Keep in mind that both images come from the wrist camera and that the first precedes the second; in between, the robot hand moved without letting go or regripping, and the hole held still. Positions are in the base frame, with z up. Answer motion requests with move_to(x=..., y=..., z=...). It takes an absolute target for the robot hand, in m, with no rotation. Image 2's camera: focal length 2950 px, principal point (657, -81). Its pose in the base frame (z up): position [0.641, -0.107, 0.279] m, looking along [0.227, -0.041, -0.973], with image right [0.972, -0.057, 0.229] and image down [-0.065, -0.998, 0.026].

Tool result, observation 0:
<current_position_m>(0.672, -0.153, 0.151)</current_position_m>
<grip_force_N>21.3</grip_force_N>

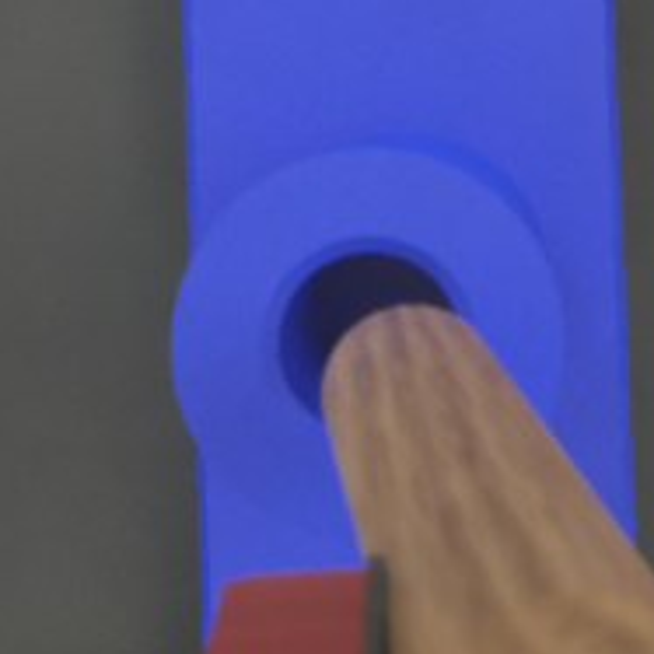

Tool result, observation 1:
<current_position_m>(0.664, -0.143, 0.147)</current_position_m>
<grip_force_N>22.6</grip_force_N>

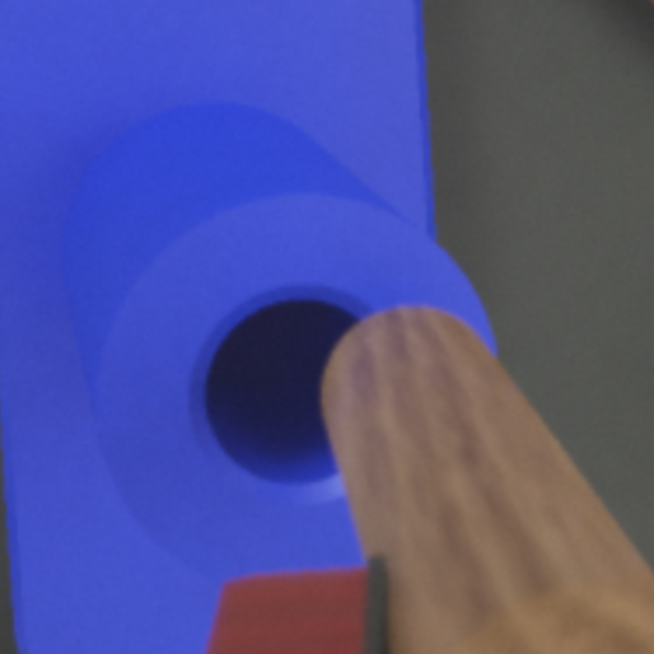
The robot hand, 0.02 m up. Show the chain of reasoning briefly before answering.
Now at (0.664, -0.143, 0.147)
Move by (0.000, 0.000, 0.020)
x: 0.664 + 0.000 = 0.664
y: -0.143 + 0.000 = -0.143
z: 0.147 + 0.020 = 0.167
Final answer: move_to(x=0.664, y=-0.143, z=0.167)
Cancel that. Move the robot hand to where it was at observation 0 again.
move_to(x=0.672, y=-0.153, z=0.151)
